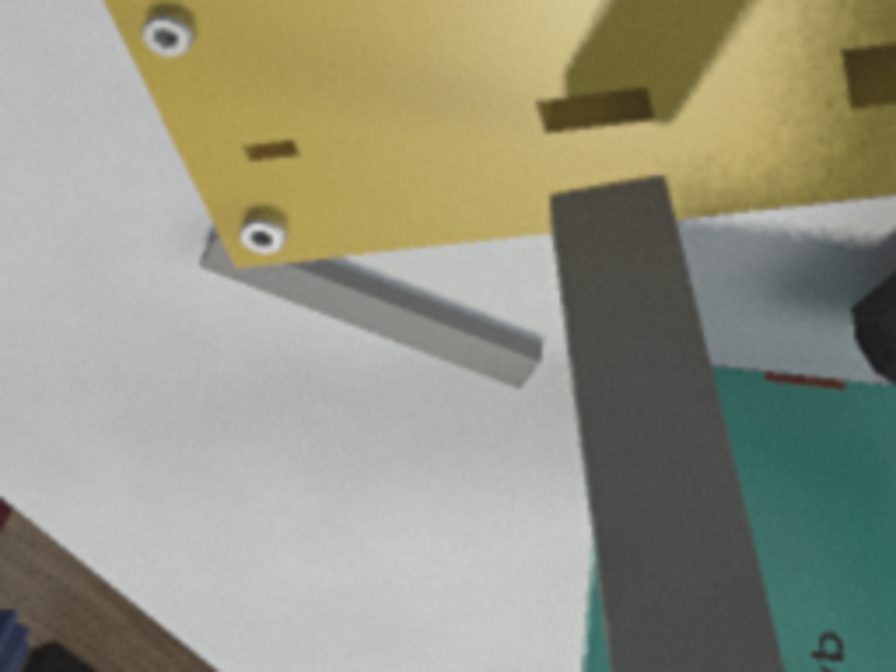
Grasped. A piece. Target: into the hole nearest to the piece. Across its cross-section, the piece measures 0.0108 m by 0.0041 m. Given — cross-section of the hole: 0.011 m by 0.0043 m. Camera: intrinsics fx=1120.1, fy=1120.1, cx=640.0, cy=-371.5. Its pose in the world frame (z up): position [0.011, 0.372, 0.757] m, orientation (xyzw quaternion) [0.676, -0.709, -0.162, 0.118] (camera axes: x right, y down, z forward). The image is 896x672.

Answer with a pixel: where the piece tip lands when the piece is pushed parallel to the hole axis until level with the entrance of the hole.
[611, 137]
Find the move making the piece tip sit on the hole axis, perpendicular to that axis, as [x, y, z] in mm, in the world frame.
[3.5, 1.3, 0.0]
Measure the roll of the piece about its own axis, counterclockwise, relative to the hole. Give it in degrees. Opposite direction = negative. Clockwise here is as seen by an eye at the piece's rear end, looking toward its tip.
-12
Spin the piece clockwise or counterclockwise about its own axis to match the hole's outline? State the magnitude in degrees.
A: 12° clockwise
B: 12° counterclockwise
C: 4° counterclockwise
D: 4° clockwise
B
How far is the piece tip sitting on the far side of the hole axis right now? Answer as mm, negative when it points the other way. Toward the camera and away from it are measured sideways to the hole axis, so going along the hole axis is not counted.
+3.3
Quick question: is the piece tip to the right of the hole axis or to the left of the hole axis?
Right
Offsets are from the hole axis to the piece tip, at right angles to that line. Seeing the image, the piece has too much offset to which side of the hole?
The right
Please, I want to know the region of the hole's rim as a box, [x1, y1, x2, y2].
[534, 86, 656, 134]
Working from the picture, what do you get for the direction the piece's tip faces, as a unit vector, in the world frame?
[0.10, 0.24, -0.97]
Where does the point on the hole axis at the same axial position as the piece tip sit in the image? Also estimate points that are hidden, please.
[589, 164]
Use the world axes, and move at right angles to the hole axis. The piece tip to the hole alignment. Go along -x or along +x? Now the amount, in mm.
+x, 3.5 mm
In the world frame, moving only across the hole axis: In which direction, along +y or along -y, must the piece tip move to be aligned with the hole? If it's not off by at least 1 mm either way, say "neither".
+y
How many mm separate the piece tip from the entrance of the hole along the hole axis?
6.3 mm
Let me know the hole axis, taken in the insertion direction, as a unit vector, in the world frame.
[0.00, 0.00, -1.00]
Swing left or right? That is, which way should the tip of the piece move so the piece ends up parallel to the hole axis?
Right
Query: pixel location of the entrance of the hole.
[595, 110]
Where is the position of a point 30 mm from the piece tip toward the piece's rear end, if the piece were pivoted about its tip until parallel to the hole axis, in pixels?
[571, 571]
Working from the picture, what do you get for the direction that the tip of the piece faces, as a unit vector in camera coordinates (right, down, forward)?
[-0.19, -0.46, 0.87]
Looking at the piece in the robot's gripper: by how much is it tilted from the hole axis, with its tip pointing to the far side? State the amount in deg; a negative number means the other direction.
-4
